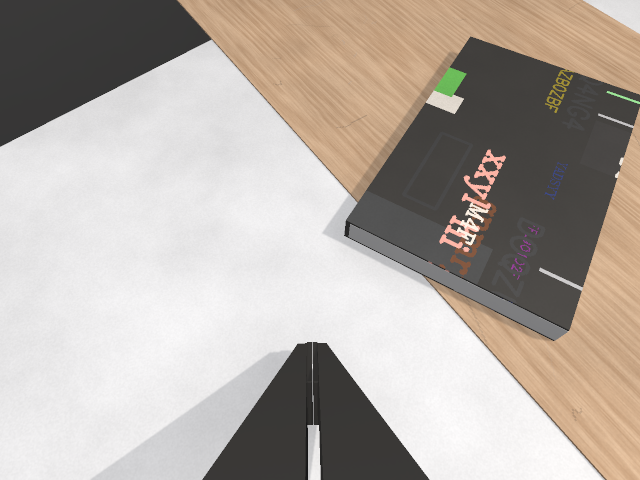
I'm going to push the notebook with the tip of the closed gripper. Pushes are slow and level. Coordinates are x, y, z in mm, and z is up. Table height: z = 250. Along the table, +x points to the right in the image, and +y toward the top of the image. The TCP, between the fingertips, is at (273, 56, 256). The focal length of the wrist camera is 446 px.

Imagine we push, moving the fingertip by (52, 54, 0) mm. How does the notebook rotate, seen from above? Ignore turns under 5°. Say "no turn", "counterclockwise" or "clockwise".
no turn

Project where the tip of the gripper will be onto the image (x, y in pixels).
(439, 231)

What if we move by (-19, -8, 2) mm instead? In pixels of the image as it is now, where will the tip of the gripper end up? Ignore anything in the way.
(255, 383)
